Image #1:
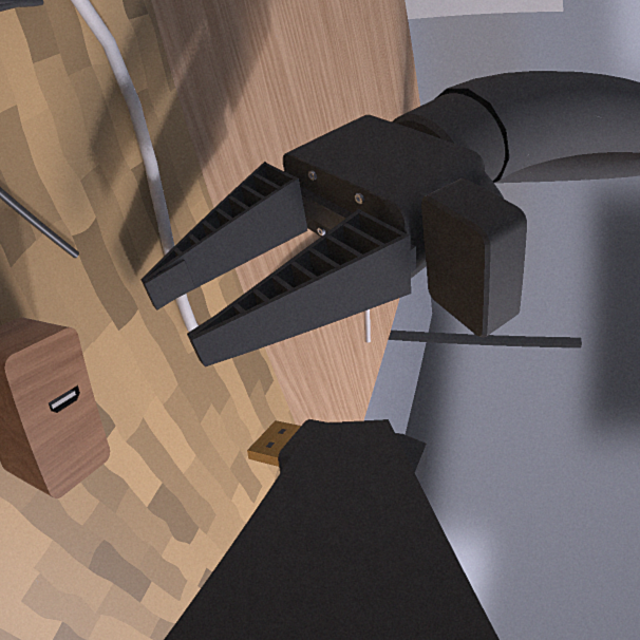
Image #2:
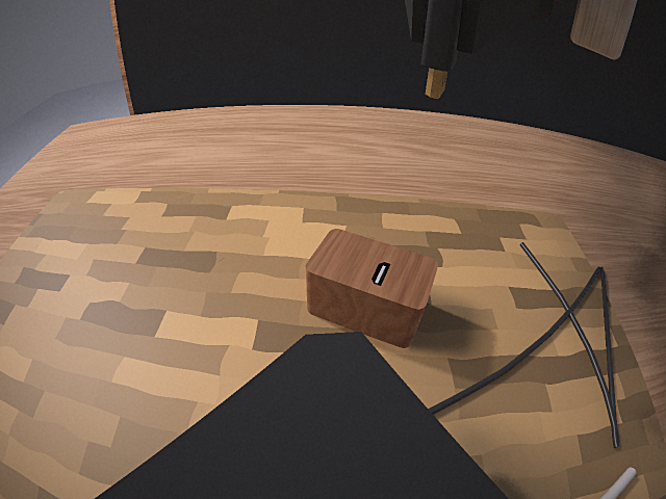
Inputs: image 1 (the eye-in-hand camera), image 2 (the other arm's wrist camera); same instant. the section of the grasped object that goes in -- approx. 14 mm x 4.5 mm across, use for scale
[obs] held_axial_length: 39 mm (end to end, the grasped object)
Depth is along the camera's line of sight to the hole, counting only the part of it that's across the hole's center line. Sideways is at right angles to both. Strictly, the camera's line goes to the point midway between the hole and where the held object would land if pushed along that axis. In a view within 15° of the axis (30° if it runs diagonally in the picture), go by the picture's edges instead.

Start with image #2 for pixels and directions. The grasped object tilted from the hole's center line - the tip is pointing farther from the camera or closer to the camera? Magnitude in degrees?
2° closer
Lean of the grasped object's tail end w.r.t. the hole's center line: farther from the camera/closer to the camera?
Farther
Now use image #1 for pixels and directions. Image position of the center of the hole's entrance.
[65, 400]
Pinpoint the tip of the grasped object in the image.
[262, 441]
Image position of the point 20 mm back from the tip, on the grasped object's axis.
[337, 457]
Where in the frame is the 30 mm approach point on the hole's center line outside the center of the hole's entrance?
[125, 420]
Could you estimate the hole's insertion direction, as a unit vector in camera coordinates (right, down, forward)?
[-0.94, -0.01, 0.33]
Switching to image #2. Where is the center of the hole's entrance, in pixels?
[380, 272]
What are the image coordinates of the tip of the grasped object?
[434, 93]
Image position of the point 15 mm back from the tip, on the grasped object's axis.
[441, 47]
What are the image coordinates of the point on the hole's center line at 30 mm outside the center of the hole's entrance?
[390, 219]
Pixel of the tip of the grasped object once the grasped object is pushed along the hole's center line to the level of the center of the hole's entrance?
[397, 273]
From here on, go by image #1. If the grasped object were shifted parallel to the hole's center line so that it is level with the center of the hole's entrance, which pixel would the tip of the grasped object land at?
[53, 385]
